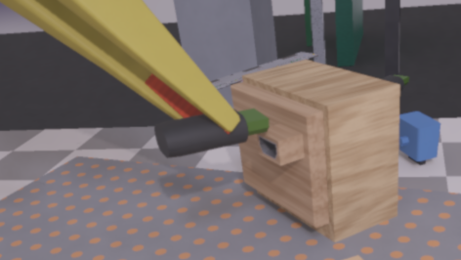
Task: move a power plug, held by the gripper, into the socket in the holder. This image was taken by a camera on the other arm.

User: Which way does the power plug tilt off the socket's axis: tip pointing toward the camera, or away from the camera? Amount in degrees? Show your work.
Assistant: If it were straight, the power plug would be seen about 63° from end-on
It's seen about 66° from end-on
Its rear end leans 66 - 63 = 3° away from the camera, so its tip points toward the camera
Answer: 3° toward
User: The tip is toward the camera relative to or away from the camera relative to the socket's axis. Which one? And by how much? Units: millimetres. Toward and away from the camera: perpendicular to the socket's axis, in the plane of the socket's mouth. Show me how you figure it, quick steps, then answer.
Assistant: Tip at (262, 120), socket at (268, 147)
Gap along the axis ≈ 0.9 mm
Pushed straight in, it lands at (263, 120)
Its miss has a component of 3.8 px toward the camera
Scale that way ≈ 0.95 px/mm
Offset = 3.8 / 0.95 = 4.0 mm
Answer: 4.0 mm toward
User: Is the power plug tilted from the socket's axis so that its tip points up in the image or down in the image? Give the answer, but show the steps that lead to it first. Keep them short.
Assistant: Tip at (262, 120)
30 mm back along its center line: (202, 132)
If it were straight, that would be at (204, 137)
The difference has a component of 5.1 px up in the image
At about 2.3 px/mm, that's 5.1 / 2.3 = 2.2 mm
Its rear end leans asin(2.2 / 30) = 4° that way, so its tip points down in the image
Answer: Down
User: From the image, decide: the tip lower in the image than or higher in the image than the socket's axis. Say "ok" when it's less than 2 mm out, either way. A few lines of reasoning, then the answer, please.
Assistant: Tip at (262, 120), socket at (268, 147)
Gap along the axis ≈ 0.9 mm
Pushed straight in, it lands at (263, 120)
Its miss has a component of 28.0 px up in the image
Scale that way ≈ 2.15 px/mm
Offset = 28.0 / 2.15 = 13.0 mm
Answer: Higher
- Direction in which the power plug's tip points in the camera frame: [0.88, -0.28, 0.38]
